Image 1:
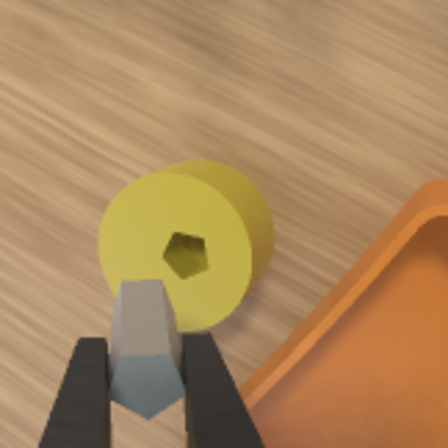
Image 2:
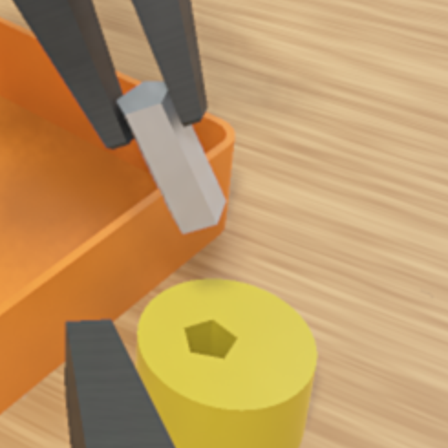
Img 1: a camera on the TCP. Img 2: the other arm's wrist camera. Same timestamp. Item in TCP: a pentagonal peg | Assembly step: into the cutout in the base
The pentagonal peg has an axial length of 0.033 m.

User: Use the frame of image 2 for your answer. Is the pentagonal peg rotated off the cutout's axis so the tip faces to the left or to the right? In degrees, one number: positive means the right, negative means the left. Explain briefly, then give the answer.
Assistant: Tip at [199, 214]
30 mm back along its center line: [149, 108]
If it were straight, that would be at [209, 104]
The difference has a component of 59.7 px to the left
At about 4.71 px/mm, that's 59.7 / 4.71 = 12.7 mm
Its back end leans asin(12.7 / 30) = 25° that way, so its tip points to the right
Final answer: +25

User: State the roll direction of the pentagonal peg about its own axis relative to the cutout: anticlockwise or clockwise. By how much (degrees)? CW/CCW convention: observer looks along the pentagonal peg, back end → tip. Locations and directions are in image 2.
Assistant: 9° anticlockwise

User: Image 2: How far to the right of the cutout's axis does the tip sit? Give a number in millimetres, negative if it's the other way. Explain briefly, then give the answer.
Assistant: Tip at [199, 214], cutout at [209, 339]
Gap along the axis ≈ 39.3 mm
Pushed straight in, it lands at [187, 339]
Its miss has a component of 21.8 px to the left
Scale that way ≈ 4.17 px/mm
Offset = 21.8 / 4.17 = 5.2 mm
Final answer: -5.2

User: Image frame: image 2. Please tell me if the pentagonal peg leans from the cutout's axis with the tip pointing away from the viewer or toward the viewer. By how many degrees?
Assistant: 1° toward
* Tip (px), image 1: [142, 304]
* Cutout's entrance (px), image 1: [185, 255]
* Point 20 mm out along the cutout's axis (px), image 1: [155, 278]
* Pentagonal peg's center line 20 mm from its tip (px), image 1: [144, 348]
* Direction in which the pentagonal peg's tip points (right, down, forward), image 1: [-0.02, -0.19, 0.98]
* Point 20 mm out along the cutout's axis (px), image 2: [216, 277]
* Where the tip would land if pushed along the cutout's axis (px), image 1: [205, 254]

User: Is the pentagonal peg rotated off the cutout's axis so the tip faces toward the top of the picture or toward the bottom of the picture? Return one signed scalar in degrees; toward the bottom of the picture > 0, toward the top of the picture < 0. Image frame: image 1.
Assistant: -2

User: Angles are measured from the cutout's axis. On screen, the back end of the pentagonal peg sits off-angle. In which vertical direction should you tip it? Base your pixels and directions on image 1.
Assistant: Up
